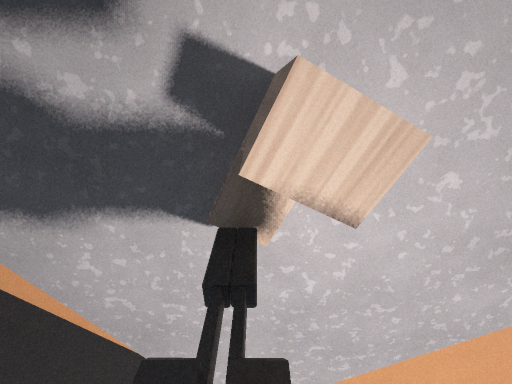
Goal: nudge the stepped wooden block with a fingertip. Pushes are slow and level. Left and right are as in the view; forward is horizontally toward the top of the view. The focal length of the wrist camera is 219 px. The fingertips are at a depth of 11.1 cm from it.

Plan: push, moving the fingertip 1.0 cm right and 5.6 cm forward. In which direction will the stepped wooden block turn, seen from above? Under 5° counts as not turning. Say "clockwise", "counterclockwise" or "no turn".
clockwise

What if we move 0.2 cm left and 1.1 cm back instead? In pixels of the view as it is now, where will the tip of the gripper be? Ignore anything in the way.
(235, 255)

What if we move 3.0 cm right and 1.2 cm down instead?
(294, 224)
